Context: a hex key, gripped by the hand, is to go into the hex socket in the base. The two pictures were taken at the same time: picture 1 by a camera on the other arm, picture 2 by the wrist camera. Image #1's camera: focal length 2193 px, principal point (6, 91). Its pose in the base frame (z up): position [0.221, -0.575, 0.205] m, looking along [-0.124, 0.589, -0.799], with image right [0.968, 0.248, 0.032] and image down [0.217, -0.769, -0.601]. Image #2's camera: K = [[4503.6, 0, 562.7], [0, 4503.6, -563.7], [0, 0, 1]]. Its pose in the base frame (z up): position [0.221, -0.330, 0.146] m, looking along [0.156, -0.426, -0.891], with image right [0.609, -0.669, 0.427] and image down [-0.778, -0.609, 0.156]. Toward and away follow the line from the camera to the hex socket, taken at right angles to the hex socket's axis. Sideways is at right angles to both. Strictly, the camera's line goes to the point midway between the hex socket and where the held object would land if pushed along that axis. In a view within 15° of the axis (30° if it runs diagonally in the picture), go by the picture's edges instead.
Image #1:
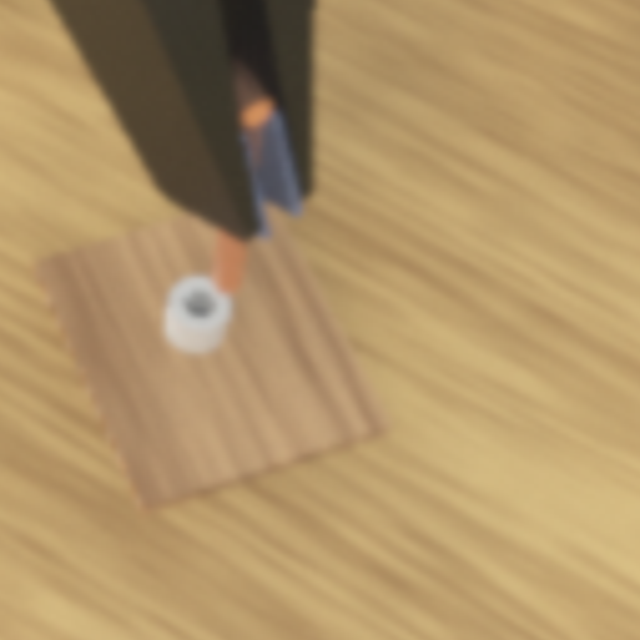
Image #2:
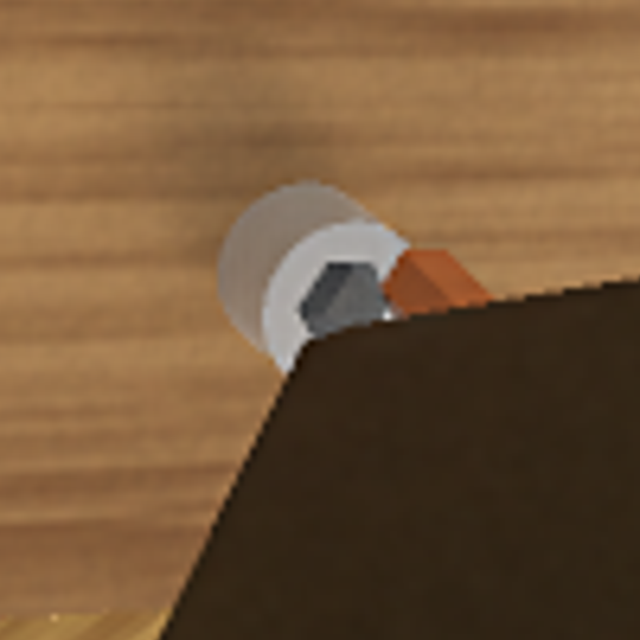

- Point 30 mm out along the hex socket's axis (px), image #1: (227, 163)

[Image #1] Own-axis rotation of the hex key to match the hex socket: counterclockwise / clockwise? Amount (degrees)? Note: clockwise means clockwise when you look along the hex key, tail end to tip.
2 deg clockwise
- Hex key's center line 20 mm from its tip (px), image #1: (239, 180)
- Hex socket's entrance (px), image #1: (199, 303)

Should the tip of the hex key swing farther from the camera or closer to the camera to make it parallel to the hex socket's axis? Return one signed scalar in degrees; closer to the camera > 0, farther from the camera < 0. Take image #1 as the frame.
-4
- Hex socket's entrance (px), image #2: (344, 306)

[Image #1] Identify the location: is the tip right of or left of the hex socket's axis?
Right

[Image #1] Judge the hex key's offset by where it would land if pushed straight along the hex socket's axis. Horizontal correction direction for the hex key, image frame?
left
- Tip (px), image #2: (419, 284)
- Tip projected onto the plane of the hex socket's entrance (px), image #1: (222, 305)
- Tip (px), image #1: (226, 284)

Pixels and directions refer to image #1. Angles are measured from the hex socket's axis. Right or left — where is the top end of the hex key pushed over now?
It is pushed over to the left.

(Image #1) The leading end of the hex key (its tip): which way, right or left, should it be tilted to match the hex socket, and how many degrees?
Left, 3°
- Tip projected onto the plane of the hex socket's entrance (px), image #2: (376, 249)
